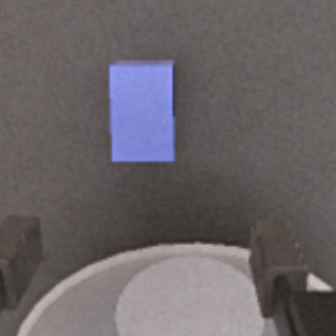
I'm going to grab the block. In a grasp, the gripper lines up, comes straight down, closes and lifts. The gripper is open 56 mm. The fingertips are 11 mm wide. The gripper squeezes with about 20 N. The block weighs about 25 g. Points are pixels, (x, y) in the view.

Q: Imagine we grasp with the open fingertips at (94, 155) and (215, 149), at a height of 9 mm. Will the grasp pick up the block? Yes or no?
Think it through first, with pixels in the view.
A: Way in: clear.
The fingers overlap it by 18 mm from their tips.
Width at the pads: 25 mm
Once gripped, the pads press on it head-on.
Weight: about 25 g
Center of mass: (144, 108), 20 mm horizontally from the middle of where it's gripped
The pads can hold that.
Answer: Yes
